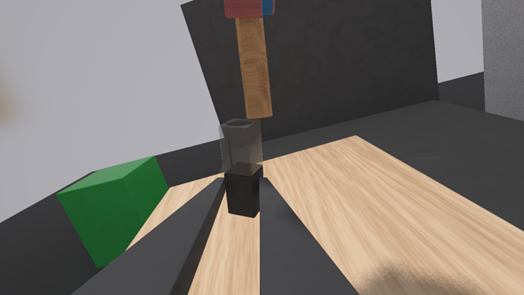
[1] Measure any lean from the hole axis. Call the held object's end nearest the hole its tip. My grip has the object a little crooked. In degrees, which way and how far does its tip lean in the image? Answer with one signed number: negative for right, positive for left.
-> -2°
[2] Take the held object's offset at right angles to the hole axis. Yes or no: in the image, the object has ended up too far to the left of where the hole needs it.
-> No
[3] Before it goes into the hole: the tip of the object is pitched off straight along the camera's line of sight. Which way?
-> Toward the lens
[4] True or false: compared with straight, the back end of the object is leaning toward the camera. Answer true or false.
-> false
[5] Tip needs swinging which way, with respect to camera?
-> Away from the camera.
